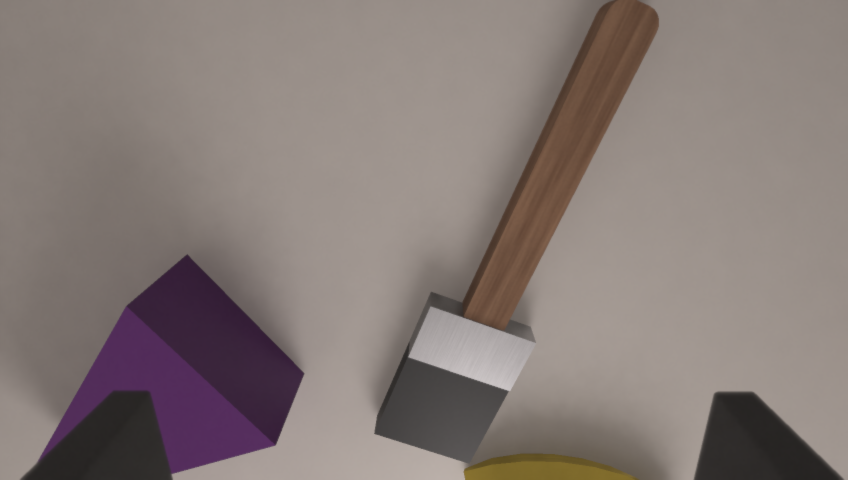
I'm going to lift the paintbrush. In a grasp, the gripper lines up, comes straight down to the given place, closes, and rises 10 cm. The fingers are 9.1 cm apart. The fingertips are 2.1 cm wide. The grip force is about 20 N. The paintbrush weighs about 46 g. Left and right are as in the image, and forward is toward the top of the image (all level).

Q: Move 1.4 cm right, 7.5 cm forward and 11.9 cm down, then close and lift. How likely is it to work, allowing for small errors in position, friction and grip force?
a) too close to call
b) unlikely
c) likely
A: b

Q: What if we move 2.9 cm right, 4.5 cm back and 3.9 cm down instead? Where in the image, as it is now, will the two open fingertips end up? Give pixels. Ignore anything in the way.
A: [370, 466] and [707, 468]

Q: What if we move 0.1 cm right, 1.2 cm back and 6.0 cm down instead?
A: [276, 322] and [592, 321]

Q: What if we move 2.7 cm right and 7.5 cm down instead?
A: [372, 263] and [672, 262]

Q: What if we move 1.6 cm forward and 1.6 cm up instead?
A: [79, 430] and [788, 433]
